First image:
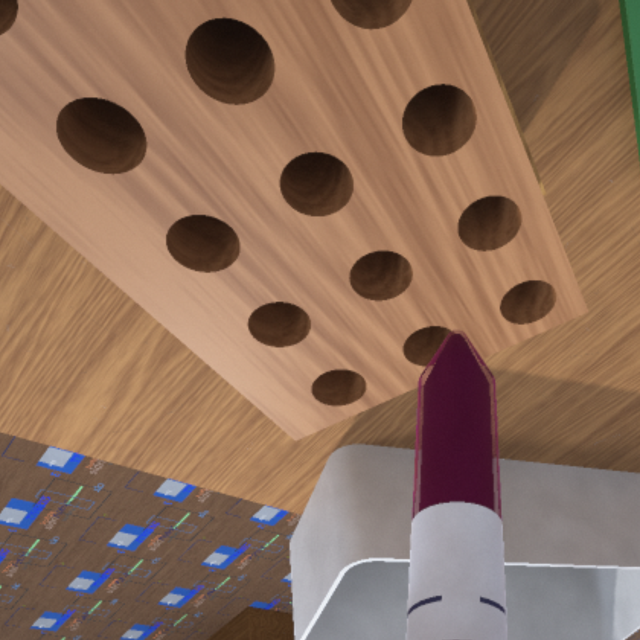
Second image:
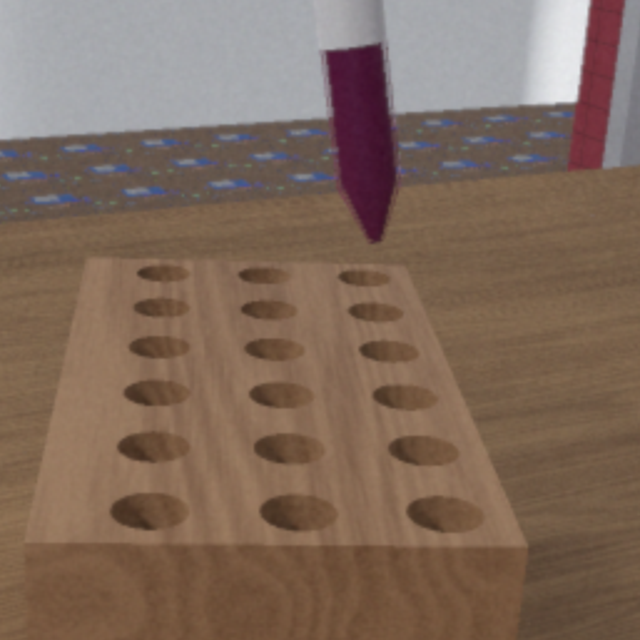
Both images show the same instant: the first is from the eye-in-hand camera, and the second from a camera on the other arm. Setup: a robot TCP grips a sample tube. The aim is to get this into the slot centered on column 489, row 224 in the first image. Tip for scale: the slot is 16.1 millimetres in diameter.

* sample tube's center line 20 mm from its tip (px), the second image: (365, 150)

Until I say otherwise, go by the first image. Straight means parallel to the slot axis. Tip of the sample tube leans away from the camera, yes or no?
Yes

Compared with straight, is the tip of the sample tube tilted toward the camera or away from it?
The tip is tilted 3° away from the camera.
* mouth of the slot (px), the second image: (423, 450)
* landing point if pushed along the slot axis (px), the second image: (362, 423)

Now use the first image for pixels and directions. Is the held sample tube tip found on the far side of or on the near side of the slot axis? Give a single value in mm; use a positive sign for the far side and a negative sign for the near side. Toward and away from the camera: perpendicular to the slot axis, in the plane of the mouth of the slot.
-11.9

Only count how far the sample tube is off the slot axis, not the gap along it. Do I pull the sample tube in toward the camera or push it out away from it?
Push it out away from the camera, 11.9 mm.
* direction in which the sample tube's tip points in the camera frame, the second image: [0.13, 0.93, 0.34]
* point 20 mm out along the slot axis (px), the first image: (509, 277)
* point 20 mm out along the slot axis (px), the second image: (431, 367)
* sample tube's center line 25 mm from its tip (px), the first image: (456, 438)
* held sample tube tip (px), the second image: (375, 241)
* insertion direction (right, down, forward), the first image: [-0.19, -0.77, 0.61]
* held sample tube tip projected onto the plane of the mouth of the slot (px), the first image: (420, 204)
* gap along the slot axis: 44.0 mm
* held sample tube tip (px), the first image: (456, 336)

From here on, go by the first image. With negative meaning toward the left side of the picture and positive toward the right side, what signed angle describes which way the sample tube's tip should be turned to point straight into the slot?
-10°
